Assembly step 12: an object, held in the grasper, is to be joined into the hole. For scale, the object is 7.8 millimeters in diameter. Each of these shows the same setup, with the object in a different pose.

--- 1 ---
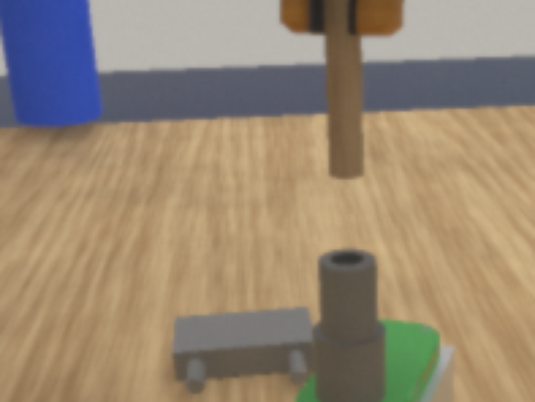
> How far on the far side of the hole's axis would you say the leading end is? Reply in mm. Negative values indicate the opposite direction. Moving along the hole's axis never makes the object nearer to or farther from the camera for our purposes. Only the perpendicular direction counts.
-2.2
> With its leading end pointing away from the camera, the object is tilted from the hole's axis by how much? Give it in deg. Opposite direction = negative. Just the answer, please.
0
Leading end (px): (346, 174)
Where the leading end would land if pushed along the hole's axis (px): (348, 262)

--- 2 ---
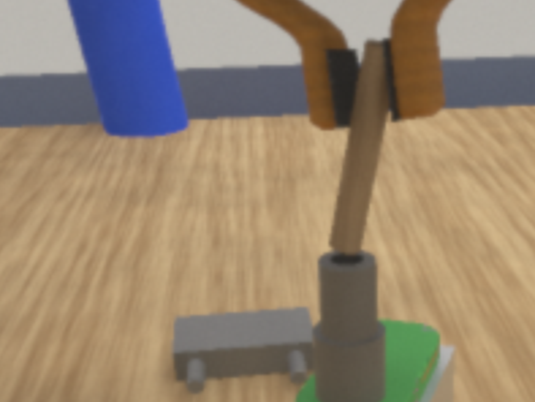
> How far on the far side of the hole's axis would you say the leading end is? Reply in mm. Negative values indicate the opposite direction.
2.5
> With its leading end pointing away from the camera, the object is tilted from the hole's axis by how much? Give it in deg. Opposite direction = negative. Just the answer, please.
4
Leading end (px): (344, 246)
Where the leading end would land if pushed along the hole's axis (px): (345, 254)

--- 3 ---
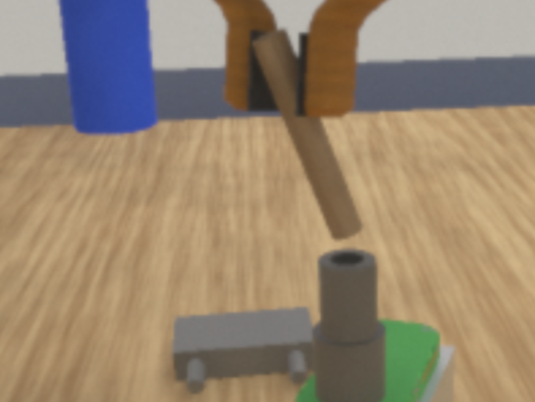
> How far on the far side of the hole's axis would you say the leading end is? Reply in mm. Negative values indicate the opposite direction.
1.3
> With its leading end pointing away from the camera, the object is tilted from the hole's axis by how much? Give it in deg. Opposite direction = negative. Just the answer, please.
2
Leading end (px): (347, 231)
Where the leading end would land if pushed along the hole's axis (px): (348, 256)

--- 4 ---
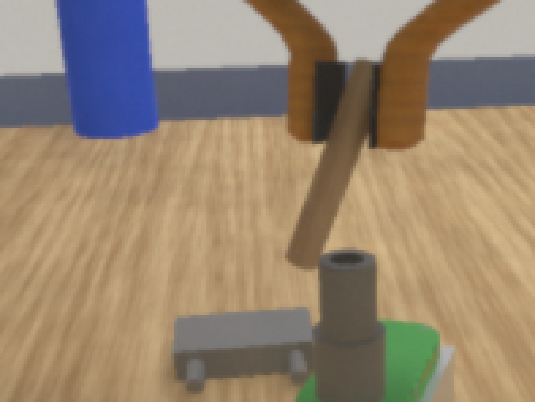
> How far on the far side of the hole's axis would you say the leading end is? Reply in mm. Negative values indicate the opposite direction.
-4.4
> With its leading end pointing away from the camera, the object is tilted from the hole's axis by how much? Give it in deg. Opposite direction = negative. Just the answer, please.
5
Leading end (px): (301, 260)
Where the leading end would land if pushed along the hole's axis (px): (301, 267)

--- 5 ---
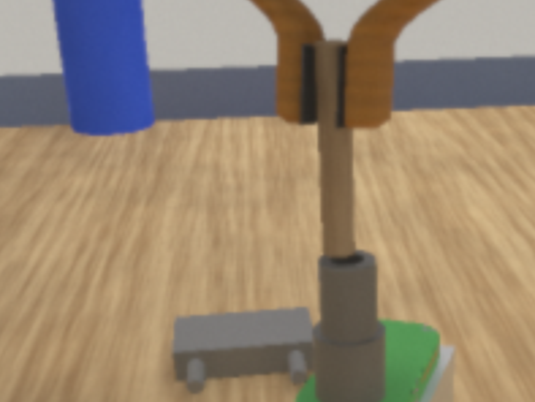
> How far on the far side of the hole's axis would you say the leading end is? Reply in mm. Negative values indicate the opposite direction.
0.7
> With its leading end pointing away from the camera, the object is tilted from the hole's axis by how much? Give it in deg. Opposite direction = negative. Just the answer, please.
0
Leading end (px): (338, 251)
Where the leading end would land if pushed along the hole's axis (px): (338, 257)

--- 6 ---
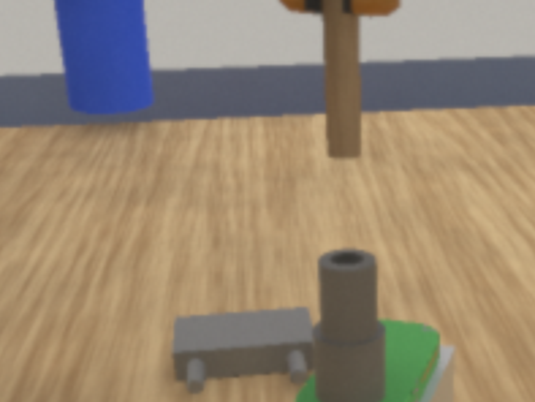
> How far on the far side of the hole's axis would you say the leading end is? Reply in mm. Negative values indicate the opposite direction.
0.0
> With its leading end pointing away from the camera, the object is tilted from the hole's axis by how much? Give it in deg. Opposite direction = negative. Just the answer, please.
0
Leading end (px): (344, 154)
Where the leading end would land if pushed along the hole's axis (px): (347, 258)

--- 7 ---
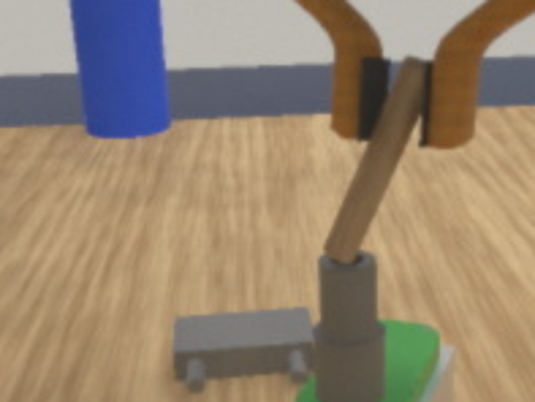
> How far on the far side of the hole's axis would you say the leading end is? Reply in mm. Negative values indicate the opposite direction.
-3.9
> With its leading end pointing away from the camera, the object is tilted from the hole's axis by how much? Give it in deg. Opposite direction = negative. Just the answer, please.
11
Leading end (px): (339, 252)
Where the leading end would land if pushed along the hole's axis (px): (339, 265)

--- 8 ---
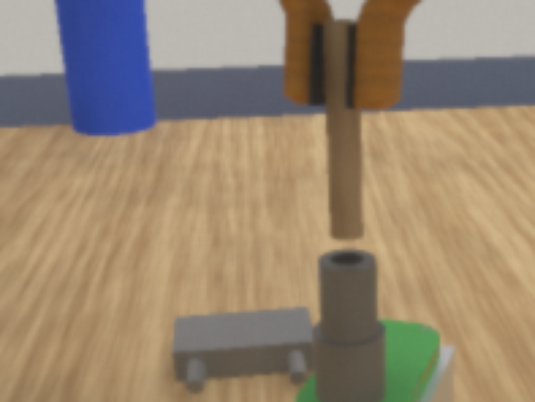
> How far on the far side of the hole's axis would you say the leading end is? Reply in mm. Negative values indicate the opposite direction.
0.0
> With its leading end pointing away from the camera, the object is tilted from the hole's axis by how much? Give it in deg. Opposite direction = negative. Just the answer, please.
0
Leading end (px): (346, 235)
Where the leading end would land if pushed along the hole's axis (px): (347, 258)
